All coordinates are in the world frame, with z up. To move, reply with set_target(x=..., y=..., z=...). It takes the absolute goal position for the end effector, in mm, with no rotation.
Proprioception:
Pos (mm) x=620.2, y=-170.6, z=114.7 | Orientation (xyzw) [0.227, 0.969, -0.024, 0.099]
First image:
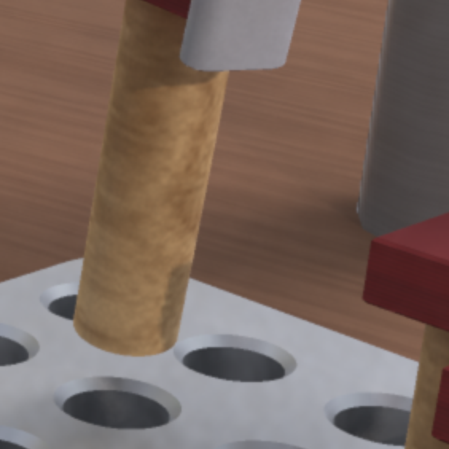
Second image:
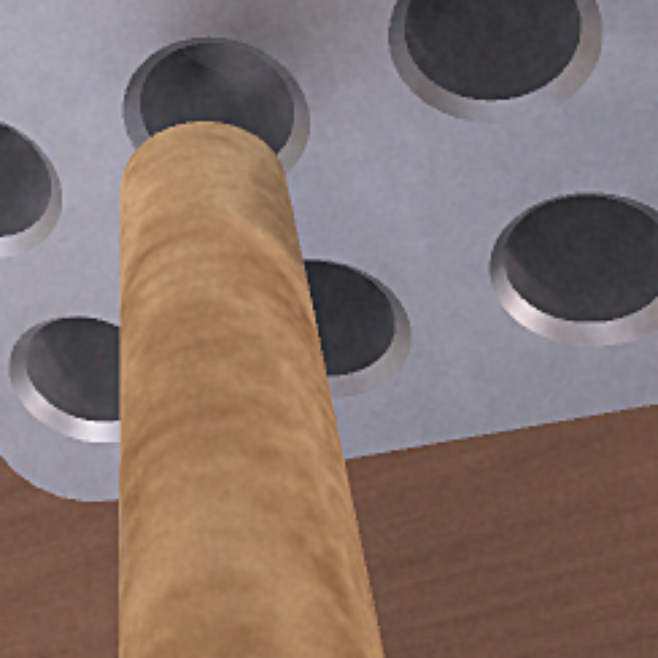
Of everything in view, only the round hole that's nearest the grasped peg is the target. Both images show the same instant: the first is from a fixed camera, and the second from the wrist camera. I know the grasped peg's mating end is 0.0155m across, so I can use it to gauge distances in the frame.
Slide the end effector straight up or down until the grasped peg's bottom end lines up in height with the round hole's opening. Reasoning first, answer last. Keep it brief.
Now at x=620.2, y=-170.6, z=114.7
Move by x=0.0, y=0.0, z=-12.0
x: 620.2 + 0.0 = 620.2
y: -170.6 + 0.0 = -170.6
z: 114.7 - 12.0 = 102.7
=> set_target(x=620.2, y=-170.6, z=102.7)
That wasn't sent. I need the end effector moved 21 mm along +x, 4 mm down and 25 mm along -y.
set_target(x=641.2, y=-195.6, z=110.7)
